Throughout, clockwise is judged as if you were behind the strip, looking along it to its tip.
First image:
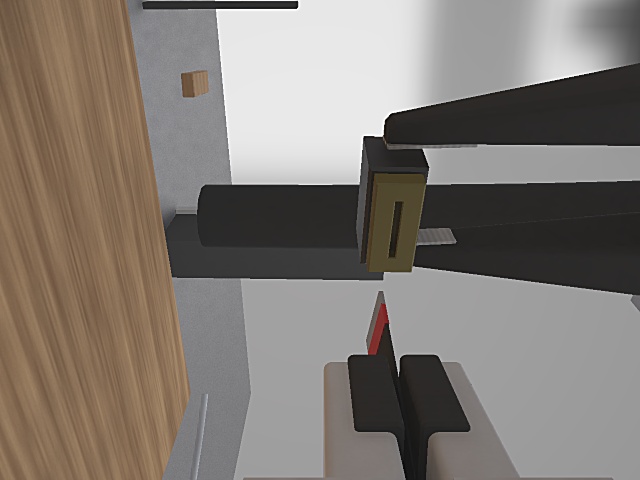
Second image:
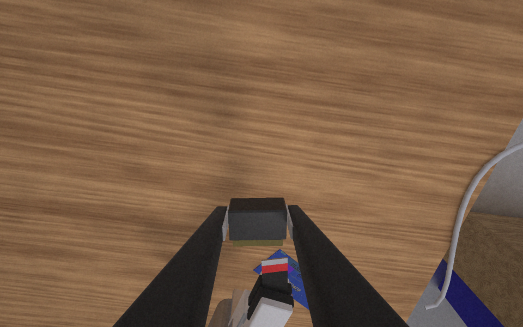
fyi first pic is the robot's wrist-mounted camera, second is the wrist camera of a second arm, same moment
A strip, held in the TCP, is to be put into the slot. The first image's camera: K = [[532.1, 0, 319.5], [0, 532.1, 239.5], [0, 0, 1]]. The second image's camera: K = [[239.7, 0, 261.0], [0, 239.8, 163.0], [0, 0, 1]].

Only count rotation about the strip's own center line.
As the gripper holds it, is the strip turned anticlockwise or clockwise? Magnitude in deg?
7 degrees clockwise
